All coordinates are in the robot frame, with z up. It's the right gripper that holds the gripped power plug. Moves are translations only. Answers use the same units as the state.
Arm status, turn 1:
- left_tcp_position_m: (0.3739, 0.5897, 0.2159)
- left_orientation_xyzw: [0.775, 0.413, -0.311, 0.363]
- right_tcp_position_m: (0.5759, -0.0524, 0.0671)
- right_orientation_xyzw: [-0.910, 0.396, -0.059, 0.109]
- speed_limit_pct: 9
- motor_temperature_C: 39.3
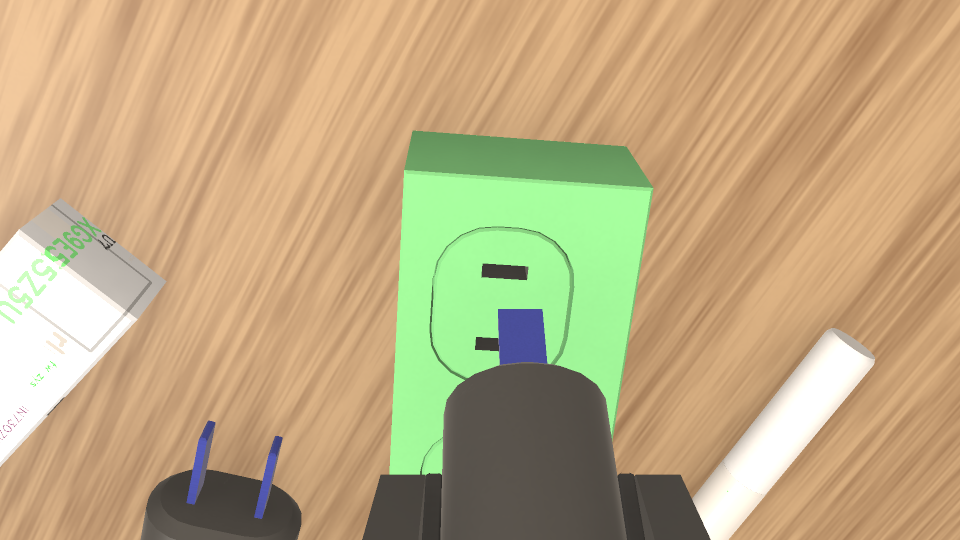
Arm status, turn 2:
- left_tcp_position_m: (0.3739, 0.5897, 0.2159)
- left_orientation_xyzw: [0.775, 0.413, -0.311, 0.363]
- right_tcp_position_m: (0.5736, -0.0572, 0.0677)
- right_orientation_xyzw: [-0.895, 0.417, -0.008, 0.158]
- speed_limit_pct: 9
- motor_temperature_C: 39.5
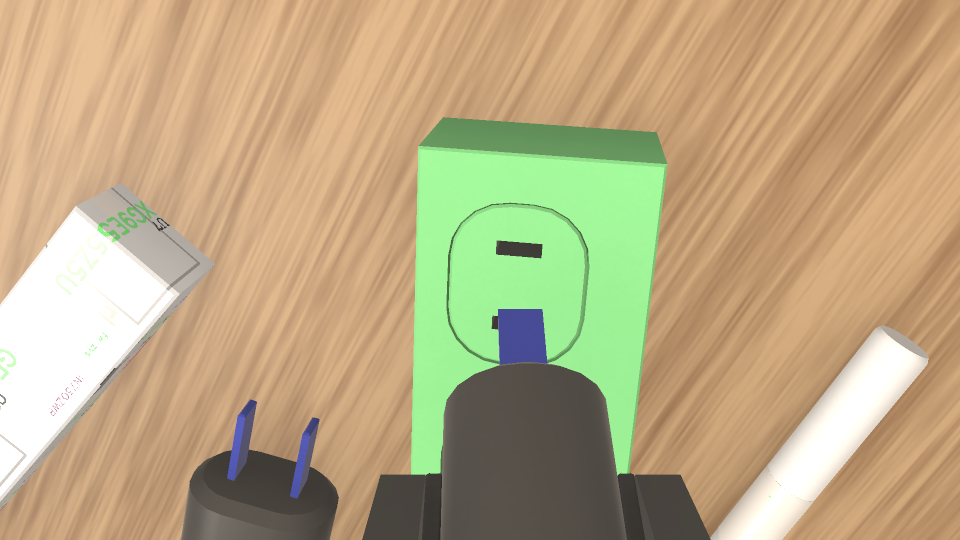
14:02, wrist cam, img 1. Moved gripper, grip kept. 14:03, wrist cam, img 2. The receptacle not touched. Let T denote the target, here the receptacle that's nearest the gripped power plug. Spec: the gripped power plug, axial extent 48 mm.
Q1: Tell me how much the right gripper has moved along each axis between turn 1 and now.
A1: (-0.0023, -0.0048, 0.0006)
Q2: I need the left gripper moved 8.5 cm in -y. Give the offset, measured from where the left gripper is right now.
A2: (0.0000, -0.0850, 0.0000)
